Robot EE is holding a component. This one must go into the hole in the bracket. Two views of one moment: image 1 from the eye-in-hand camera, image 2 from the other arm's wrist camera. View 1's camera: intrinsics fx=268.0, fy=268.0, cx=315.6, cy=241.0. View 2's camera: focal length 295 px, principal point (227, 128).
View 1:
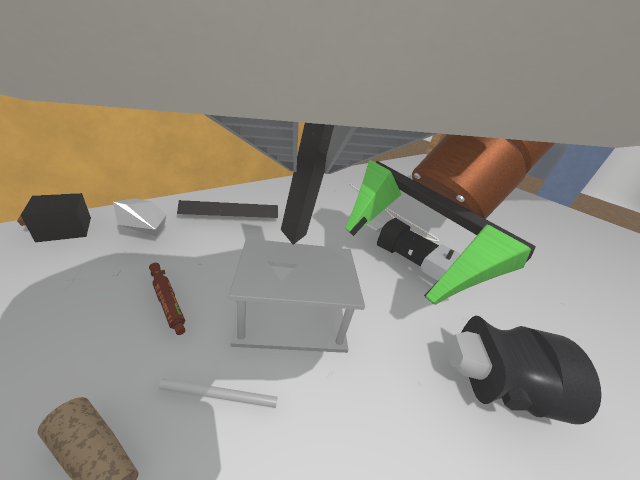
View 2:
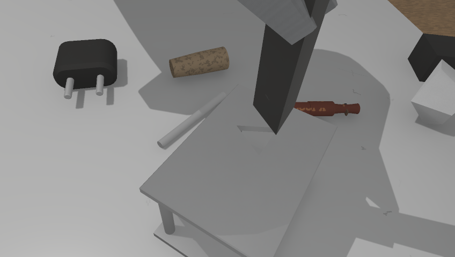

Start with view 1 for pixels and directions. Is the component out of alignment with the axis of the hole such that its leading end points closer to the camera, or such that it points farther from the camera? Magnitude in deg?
closer, 2°

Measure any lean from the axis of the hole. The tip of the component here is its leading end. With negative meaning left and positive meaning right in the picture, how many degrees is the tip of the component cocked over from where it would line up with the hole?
-6°

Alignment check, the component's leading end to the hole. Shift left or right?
left

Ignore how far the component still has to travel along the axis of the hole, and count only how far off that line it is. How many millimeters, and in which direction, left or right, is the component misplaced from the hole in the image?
4.2 mm, right

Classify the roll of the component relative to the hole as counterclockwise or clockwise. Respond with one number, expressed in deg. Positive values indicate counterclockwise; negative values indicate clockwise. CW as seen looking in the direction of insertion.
0

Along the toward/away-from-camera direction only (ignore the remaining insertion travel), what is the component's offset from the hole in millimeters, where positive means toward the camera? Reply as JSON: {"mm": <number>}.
{"mm": -6.3}

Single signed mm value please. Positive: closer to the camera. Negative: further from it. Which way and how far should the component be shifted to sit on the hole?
6.3
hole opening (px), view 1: (282, 268)
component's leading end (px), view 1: (293, 236)
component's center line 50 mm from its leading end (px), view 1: (315, 151)
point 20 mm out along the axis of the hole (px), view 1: (285, 241)
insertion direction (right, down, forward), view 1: [-0.16, 0.81, 0.56]
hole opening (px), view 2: (257, 135)
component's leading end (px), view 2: (274, 115)
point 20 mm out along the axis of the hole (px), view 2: (264, 102)
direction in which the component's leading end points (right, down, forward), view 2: [-0.03, 0.59, 0.81]
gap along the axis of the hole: 20.2 mm
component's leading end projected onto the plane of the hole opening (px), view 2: (265, 148)
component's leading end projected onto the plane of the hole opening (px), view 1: (289, 262)

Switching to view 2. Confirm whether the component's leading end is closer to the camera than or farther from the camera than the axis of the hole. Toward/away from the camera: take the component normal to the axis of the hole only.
closer

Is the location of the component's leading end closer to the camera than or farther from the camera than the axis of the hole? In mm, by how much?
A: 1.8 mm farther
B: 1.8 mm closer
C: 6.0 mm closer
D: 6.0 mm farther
C
